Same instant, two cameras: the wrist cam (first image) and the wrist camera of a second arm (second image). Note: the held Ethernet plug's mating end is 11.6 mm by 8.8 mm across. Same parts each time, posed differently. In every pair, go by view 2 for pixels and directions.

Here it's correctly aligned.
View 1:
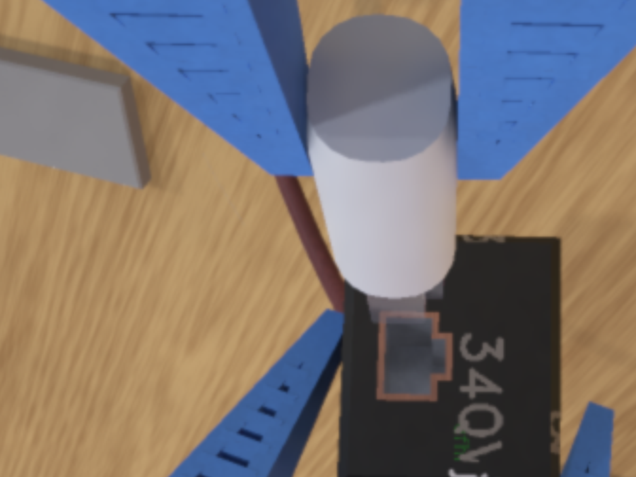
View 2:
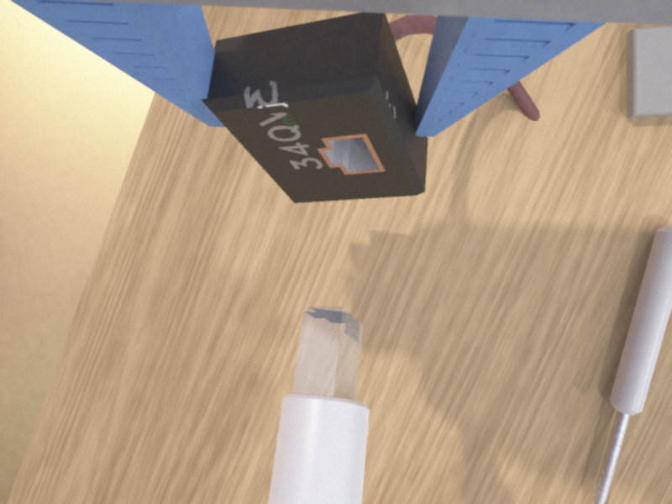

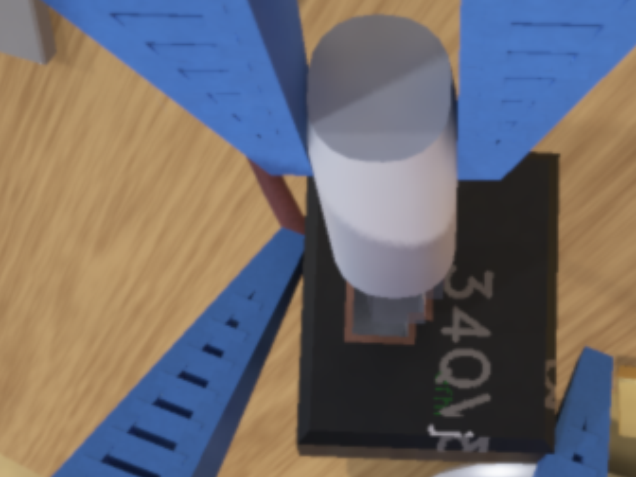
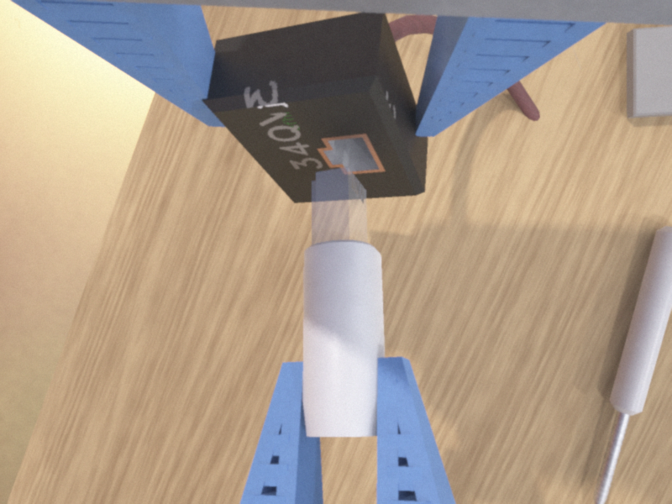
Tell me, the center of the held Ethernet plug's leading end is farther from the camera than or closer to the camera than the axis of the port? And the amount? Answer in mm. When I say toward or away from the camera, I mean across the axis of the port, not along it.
farther, 1 mm
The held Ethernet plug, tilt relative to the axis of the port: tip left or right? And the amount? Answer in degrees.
left, 7.0 degrees
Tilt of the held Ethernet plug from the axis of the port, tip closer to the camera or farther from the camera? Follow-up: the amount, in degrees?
closer, 3.1 degrees
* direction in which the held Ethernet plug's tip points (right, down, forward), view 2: [-0.01, -0.95, 0.30]

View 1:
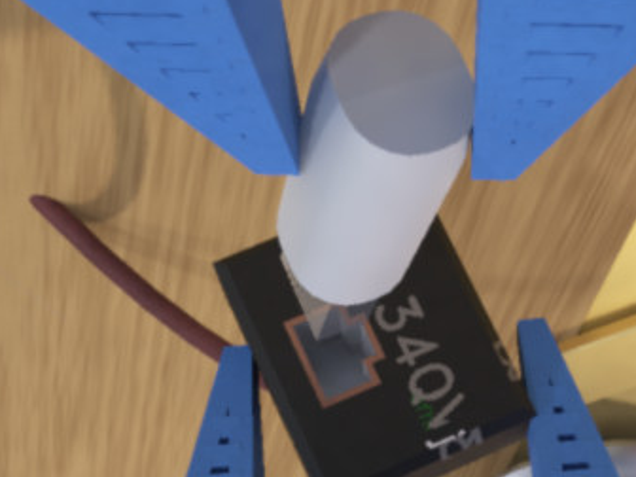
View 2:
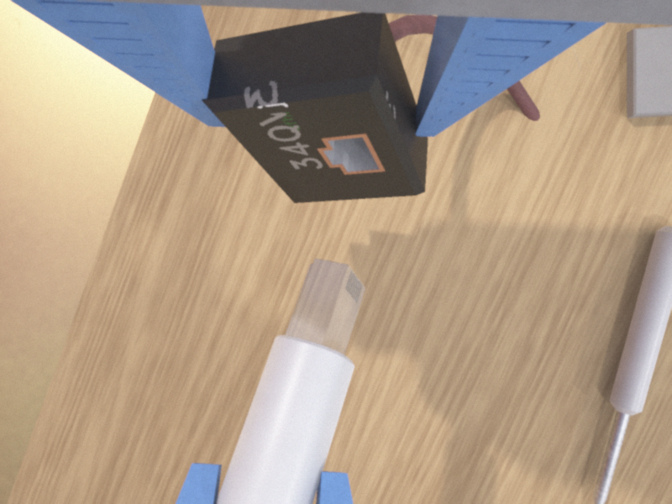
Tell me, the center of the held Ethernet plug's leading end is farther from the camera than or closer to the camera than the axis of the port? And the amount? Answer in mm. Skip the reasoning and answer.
0 mm
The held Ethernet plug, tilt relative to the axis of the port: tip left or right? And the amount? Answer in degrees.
right, 11.4 degrees
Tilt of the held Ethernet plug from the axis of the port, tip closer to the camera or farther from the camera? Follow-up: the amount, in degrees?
closer, 1.9 degrees
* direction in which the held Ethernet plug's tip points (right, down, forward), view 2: [0.31, -0.90, 0.31]

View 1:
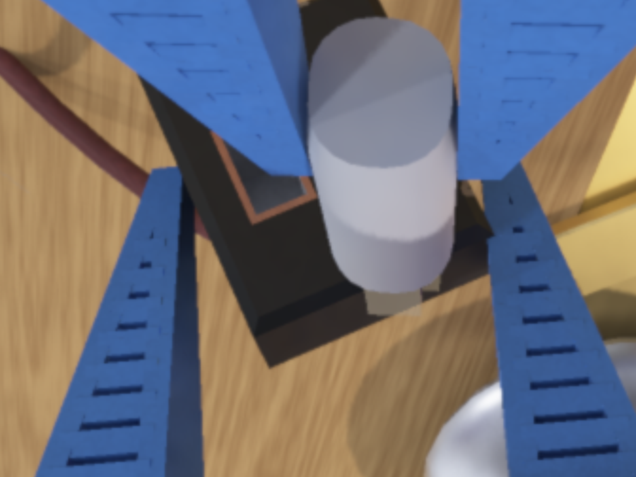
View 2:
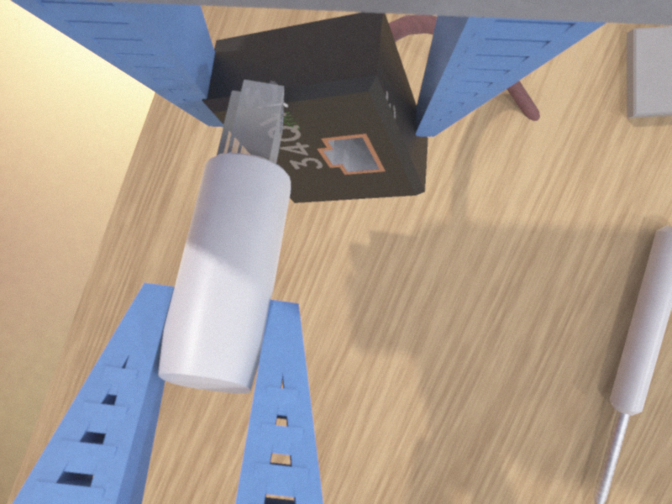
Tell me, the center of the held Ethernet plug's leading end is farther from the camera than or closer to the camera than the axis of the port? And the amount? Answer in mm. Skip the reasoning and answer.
closer, 14 mm
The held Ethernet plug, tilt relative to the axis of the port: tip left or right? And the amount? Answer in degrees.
right, 0.8 degrees
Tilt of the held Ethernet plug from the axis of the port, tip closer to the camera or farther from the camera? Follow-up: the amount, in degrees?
farther, 1.8 degrees
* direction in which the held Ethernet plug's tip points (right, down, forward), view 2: [0.12, -0.92, 0.38]

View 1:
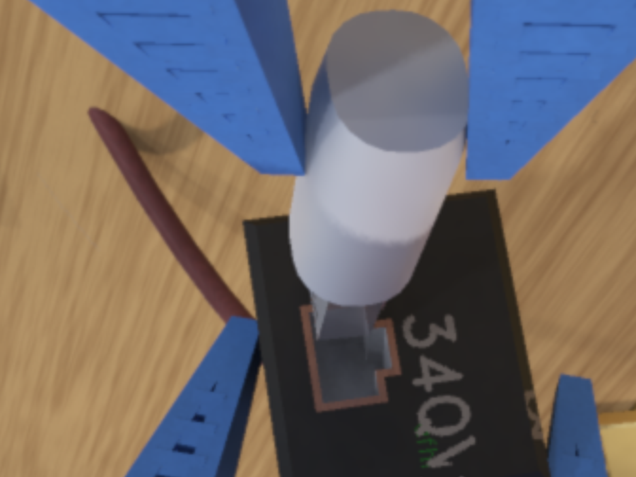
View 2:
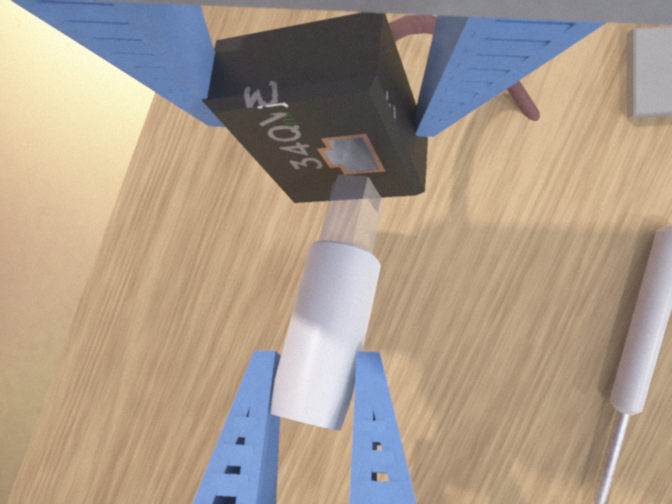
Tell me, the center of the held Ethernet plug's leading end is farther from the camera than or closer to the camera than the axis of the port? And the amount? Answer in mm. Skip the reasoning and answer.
farther, 6 mm
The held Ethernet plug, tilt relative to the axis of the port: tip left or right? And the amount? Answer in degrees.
right, 6.8 degrees
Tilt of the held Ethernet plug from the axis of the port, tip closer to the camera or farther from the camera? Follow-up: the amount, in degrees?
closer, 3.8 degrees
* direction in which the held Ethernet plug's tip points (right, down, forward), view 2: [0.23, -0.93, 0.29]

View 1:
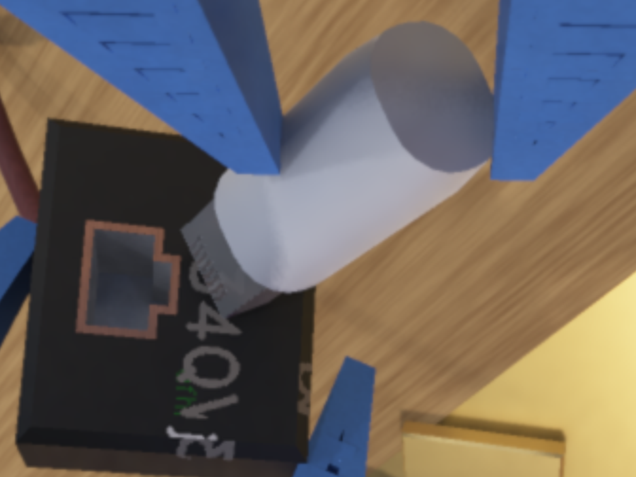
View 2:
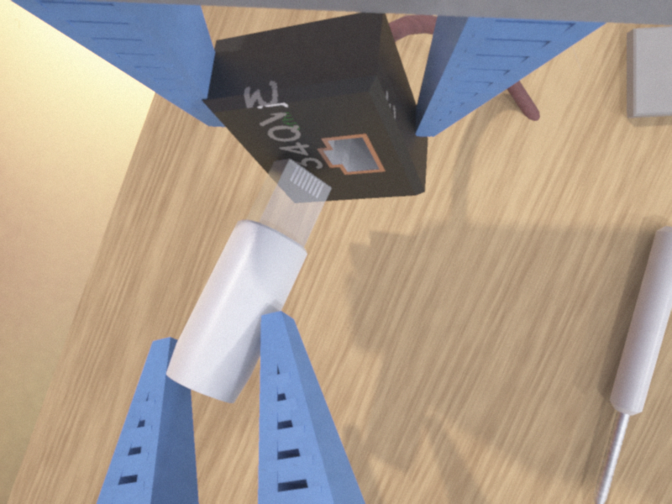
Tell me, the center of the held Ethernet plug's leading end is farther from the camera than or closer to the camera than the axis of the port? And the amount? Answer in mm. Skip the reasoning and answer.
farther, 7 mm
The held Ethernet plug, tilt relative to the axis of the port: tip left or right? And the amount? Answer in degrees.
right, 16.8 degrees
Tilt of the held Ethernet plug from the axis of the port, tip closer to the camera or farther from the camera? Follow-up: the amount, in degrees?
closer, 9.0 degrees
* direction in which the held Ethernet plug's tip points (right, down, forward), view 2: [0.40, -0.89, 0.21]
